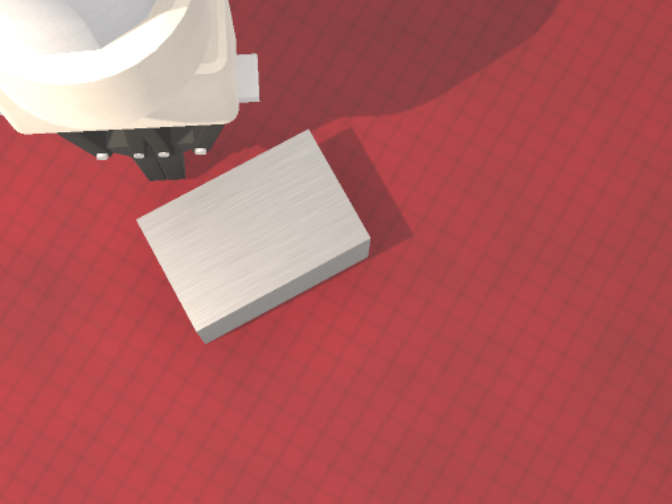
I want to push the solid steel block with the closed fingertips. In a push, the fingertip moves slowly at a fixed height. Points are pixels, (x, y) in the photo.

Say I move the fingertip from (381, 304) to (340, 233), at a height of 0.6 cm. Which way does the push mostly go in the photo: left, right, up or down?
up

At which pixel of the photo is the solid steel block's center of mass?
(255, 238)

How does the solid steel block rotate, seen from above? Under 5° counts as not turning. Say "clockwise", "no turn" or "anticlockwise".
anticlockwise
